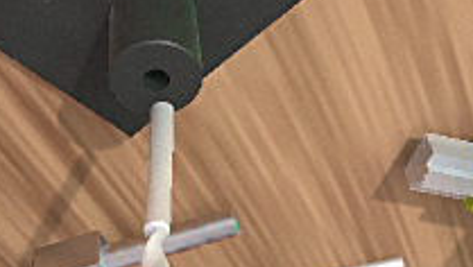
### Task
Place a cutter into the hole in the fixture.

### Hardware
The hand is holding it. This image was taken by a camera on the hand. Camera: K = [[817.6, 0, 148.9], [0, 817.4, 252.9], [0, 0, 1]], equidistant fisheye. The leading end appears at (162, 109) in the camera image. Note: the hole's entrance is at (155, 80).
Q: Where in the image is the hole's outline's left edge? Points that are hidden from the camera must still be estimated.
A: (141, 81)

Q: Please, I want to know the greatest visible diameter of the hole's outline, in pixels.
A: 28 px

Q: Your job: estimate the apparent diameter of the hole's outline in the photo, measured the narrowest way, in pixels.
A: 22 px

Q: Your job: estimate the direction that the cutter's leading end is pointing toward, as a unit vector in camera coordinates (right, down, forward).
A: [0.04, -0.72, 0.69]

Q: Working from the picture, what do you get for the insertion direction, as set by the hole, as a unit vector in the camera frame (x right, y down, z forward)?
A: [-0.02, -0.76, 0.65]

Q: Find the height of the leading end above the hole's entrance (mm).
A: 5 mm

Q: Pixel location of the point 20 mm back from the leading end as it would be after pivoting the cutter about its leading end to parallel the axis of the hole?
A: (166, 194)

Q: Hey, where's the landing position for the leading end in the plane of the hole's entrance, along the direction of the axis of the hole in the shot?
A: (161, 90)

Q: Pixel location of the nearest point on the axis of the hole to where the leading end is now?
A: (156, 99)

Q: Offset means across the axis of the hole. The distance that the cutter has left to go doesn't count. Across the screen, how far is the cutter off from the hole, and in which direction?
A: 1 mm to the right

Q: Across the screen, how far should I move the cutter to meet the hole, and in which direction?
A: 1 mm to the left

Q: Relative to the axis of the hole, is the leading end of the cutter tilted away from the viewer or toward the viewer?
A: Away

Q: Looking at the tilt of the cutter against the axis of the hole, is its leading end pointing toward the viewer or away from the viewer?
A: Away

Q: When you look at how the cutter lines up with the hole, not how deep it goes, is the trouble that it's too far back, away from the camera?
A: Yes

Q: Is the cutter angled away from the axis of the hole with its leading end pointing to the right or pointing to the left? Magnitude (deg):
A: Right, 3.2°
